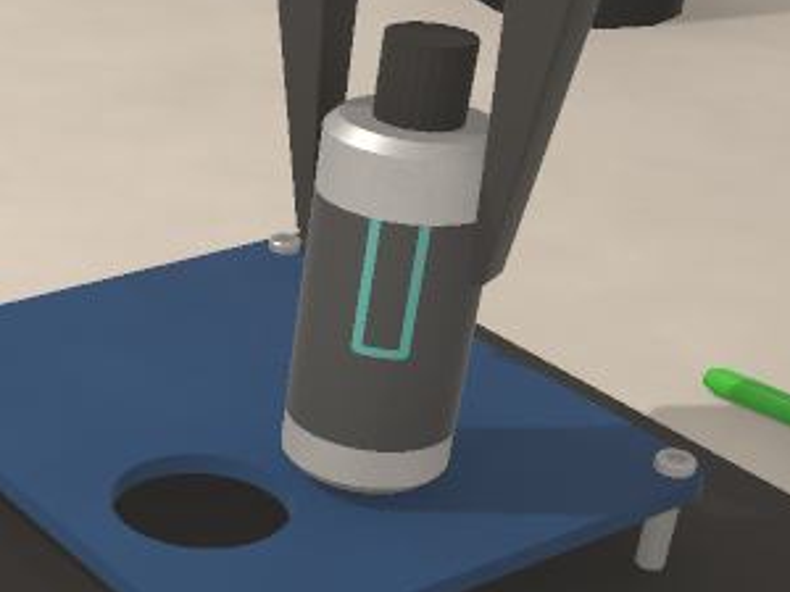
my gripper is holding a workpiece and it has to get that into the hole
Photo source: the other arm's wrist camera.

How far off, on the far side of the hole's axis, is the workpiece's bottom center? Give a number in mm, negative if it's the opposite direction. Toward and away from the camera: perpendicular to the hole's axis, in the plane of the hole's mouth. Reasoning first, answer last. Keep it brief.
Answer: Bottom at (362, 458), hole at (201, 499)
Gap along the axis ≈ 1.6 mm
Pushed straight in, it lands at (361, 467)
Its miss has a component of 46.2 px farther from the camera
Scale that way ≈ 3.05 px/mm
Offset = 46.2 / 3.05 = 15.1 mm
Answer: 15.1

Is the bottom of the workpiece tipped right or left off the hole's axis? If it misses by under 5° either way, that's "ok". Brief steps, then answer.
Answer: Bottom at (362, 458)
50 mm back along its center line: (411, 163)
If it were straight, that would be at (401, 166)
The difference has a component of 10.1 px right
At about 6.71 px/mm, that's 10.1 / 6.71 = 1.5 mm
Its top leans asin(1.5 / 50) = 2° that way, so its bottom points left
Answer: ok

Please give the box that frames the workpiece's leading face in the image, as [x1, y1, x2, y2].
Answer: [291, 426, 433, 493]

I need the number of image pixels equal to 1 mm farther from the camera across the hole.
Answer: 3.2
